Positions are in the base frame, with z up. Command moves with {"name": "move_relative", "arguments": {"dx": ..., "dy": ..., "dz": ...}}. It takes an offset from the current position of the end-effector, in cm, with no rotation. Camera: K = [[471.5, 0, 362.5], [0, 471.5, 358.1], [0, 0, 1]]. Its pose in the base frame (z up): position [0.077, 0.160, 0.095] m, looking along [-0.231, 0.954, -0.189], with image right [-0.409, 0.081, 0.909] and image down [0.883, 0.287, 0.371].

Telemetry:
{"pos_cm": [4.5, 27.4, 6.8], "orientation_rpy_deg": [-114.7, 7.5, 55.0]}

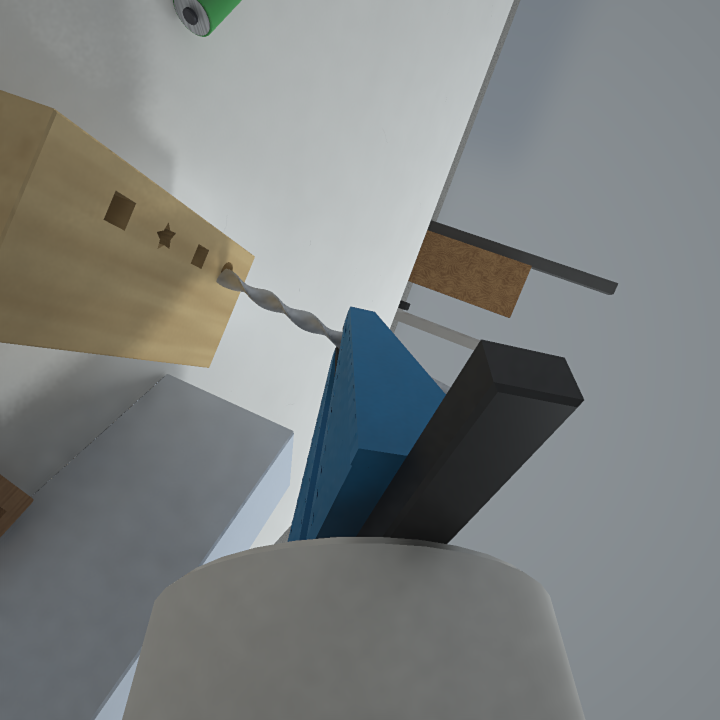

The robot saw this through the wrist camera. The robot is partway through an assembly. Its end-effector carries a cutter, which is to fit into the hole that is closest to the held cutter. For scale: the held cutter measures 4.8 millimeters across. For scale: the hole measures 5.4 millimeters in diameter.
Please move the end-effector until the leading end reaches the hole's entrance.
{"name": "move_relative", "arguments": {"dx": -0.2, "dy": 0.2, "dz": 0.0}}
